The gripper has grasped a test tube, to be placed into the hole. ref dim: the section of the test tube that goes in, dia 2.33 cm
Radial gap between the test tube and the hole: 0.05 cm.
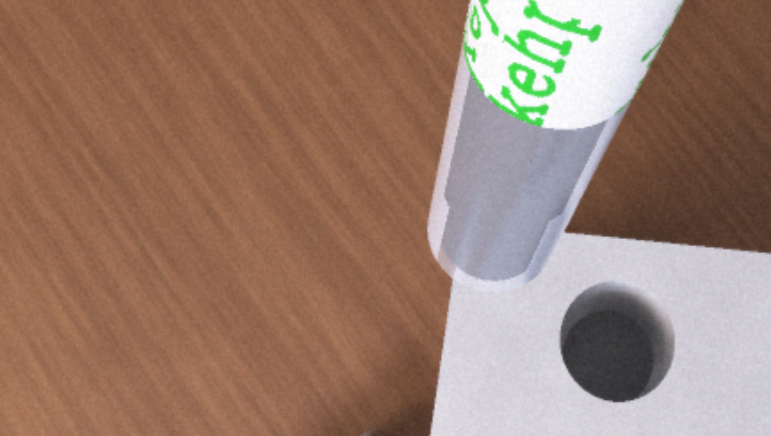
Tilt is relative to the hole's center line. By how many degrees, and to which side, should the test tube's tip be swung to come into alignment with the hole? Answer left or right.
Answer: 12 degrees, right

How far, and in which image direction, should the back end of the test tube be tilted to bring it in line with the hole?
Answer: 12° to the left

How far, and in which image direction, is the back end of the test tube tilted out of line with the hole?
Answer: 12° to the right

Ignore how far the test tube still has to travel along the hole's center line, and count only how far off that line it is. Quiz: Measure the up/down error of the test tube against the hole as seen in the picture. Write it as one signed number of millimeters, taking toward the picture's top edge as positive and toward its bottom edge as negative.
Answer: +15.6 mm

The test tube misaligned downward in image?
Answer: No

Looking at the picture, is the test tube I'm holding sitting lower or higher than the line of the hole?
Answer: higher

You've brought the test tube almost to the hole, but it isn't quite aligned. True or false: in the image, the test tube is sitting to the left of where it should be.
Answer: True

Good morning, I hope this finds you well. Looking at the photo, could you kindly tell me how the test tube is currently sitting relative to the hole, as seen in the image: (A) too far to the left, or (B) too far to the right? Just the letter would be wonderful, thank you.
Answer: A

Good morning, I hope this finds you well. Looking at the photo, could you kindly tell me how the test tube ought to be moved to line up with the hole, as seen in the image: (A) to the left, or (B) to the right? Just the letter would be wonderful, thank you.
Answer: B

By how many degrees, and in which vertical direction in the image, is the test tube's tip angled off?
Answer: 11° down

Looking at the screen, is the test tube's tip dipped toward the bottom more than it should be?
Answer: Yes

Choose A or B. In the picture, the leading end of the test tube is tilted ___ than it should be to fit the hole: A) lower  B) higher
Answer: A
